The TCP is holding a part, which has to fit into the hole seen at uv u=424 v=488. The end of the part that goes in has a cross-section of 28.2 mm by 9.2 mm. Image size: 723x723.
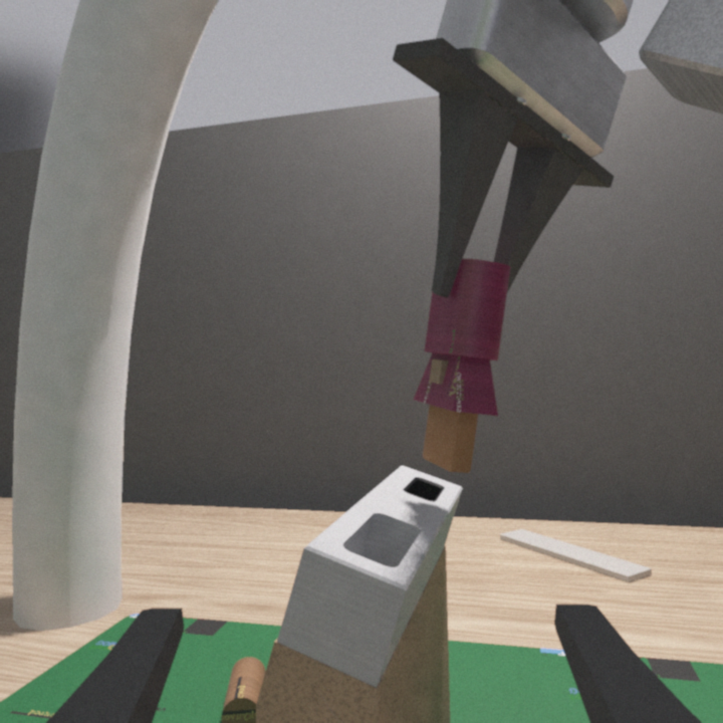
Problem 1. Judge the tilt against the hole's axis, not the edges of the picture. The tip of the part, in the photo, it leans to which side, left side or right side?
right

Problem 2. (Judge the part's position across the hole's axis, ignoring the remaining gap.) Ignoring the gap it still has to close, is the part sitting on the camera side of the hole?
Yes

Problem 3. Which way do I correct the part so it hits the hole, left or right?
left

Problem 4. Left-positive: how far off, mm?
-5.4 mm

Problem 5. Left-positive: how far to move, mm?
5.4 mm

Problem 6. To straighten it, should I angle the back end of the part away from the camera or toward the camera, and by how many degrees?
Toward the camera, 3 degrees
